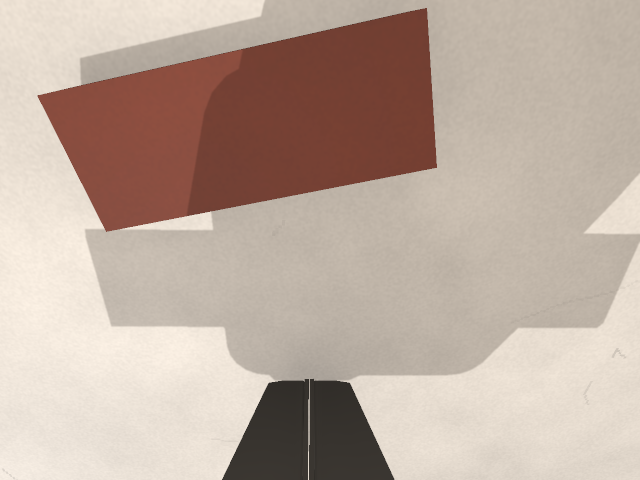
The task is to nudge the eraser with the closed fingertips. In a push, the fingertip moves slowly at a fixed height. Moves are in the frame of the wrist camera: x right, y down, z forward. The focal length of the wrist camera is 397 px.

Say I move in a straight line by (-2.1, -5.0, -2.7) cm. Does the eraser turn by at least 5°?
Yes.
